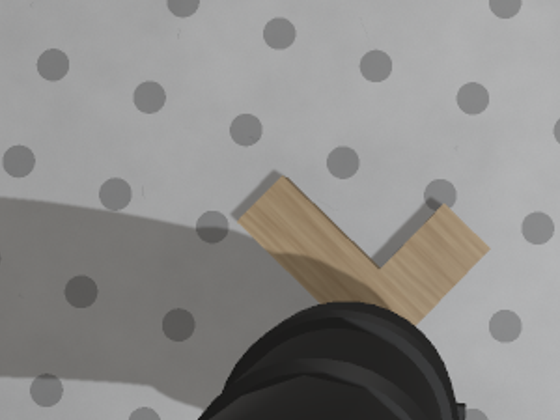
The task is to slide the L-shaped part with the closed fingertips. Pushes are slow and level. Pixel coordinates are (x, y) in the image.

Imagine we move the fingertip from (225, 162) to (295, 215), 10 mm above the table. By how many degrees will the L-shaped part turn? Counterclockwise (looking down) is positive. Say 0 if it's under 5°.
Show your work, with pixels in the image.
In the image, it goes mostly right.
The center of mass is at (365, 264).
The push's line passes through the center of mass.
Pushing right, through the center of mass, slides it with almost no turn.
Answer: 0
